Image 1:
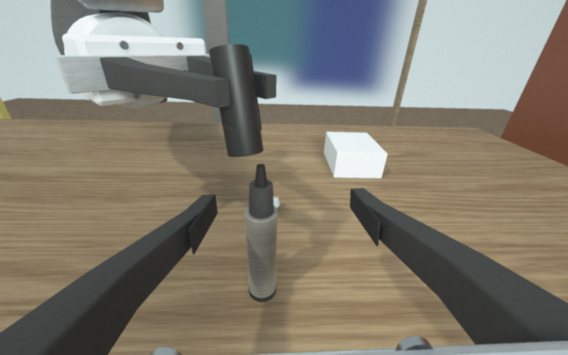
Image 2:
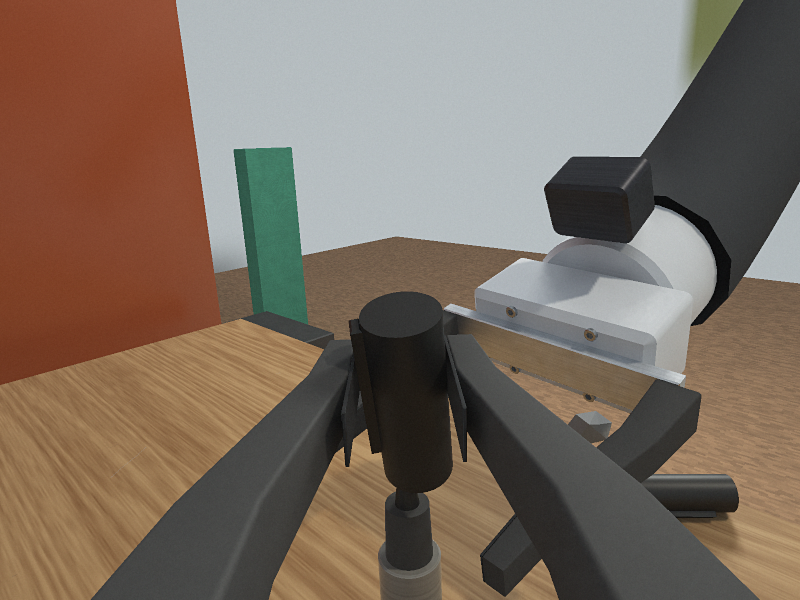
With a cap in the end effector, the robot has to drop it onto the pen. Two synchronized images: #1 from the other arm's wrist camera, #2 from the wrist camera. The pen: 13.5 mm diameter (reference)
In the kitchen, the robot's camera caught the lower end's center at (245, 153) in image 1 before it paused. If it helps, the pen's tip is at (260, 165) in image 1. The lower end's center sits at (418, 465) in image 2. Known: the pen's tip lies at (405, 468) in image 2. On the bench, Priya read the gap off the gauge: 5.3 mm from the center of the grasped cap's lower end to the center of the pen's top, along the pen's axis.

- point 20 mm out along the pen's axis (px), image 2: (402, 400)
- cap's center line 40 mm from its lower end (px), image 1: (231, 64)
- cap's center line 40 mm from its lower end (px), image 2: (403, 336)
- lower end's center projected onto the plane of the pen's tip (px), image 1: (246, 163)
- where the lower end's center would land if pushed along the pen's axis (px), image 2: (419, 483)

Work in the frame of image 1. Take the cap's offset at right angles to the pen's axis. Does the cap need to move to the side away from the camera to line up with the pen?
No

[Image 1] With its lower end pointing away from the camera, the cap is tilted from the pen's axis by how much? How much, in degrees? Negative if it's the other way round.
-14

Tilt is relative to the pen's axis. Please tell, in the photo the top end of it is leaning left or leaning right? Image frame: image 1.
left

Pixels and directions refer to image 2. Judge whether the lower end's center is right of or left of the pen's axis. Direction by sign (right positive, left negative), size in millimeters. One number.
3.3

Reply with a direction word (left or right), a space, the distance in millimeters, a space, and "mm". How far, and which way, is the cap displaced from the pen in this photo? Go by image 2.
right 3.3 mm

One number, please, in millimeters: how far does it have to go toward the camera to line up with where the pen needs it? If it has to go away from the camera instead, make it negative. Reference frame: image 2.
-6.9 mm

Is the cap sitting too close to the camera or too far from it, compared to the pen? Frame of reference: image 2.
Too close
